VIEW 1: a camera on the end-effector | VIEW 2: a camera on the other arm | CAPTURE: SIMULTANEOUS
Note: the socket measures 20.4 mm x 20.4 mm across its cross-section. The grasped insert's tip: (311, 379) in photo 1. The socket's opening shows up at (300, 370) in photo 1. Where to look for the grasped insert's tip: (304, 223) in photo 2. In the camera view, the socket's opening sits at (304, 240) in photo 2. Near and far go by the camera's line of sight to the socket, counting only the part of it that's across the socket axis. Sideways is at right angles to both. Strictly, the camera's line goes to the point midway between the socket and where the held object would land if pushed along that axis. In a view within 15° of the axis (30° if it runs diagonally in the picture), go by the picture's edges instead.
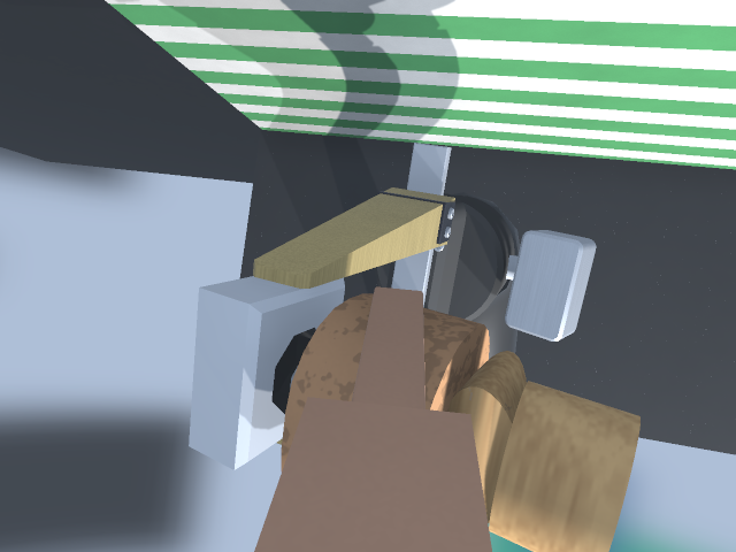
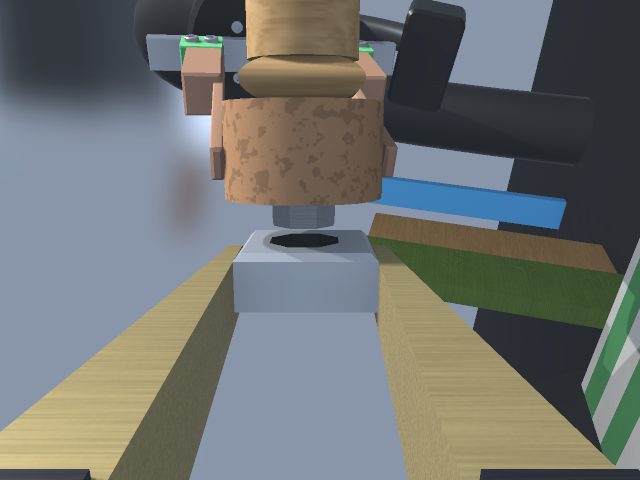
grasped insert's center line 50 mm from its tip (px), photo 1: (525, 462)
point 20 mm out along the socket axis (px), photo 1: (371, 398)
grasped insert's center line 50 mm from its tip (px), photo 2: (303, 48)
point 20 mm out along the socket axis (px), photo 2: (304, 173)
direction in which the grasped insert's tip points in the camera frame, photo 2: [0.00, 0.98, 0.20]
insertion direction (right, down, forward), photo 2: [0.00, 0.98, 0.21]
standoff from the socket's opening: 4.7 mm
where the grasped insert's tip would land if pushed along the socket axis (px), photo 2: (304, 238)
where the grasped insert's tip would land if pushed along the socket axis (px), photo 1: (295, 373)

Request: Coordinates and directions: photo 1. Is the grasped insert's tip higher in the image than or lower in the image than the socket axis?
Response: lower

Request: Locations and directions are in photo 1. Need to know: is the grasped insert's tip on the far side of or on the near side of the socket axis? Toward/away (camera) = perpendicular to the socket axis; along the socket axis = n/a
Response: near side

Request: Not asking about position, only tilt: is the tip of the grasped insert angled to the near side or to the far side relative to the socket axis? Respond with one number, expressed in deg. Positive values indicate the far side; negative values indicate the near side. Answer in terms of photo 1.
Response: 0

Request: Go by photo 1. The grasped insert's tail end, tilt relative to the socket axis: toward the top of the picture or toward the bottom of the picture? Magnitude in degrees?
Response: 0°

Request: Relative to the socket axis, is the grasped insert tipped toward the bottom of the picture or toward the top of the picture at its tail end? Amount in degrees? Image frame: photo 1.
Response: 0°
